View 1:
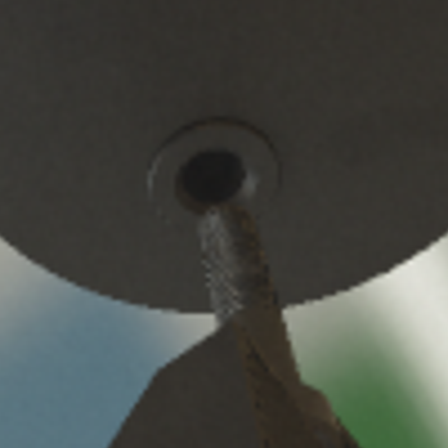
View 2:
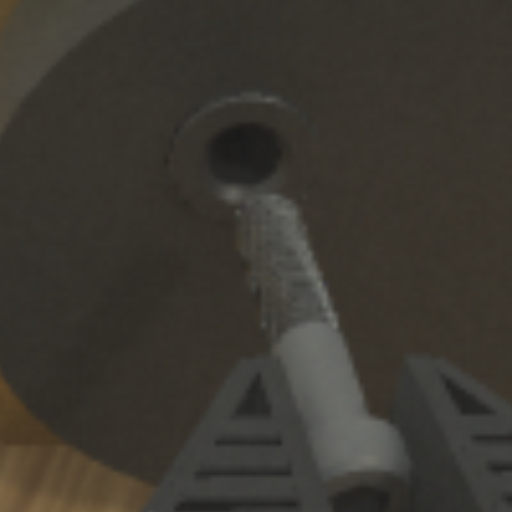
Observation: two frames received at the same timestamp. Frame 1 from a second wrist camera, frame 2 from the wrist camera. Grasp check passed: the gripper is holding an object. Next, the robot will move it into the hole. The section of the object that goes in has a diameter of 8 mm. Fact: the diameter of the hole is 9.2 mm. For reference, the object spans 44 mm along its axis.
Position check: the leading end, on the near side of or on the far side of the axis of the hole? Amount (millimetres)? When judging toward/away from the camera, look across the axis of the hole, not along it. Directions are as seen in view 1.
Near side, 0.8 mm
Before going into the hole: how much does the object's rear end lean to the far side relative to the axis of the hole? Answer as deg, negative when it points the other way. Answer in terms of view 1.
-3
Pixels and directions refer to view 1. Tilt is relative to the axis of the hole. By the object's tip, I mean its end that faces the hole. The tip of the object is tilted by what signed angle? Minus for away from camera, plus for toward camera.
-3°
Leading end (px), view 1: (226, 228)
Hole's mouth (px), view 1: (215, 182)
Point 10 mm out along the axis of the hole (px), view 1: (227, 223)
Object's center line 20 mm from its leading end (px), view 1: (250, 321)
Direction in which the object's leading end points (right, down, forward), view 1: [0.02, -0.57, 0.82]
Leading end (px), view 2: (266, 220)
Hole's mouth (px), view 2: (245, 163)
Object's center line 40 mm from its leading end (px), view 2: (346, 479)
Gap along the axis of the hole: 11.9 mm
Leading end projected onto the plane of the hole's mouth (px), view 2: (252, 163)
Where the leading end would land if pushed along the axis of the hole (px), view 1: (211, 178)
